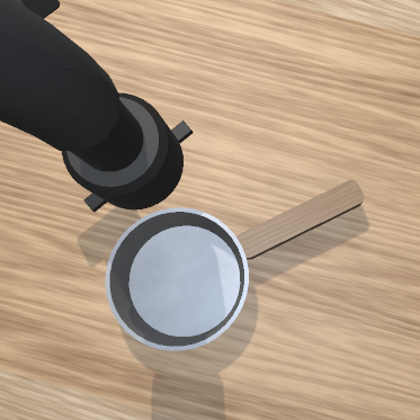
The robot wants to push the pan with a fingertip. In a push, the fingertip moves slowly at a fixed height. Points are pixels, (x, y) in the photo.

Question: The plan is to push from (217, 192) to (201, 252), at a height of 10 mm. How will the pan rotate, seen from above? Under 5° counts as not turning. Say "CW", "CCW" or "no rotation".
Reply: no rotation
